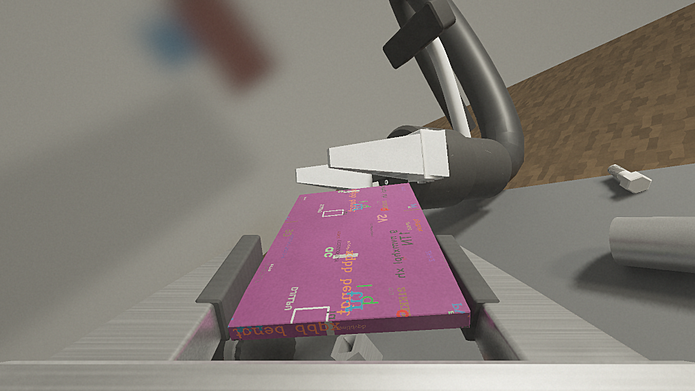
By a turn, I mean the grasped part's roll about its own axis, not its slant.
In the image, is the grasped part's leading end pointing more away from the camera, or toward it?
Away
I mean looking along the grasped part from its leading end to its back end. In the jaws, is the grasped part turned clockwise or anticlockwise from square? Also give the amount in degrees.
8° clockwise
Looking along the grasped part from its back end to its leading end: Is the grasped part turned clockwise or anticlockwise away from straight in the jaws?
Anticlockwise
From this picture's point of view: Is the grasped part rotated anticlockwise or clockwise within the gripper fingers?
Anticlockwise
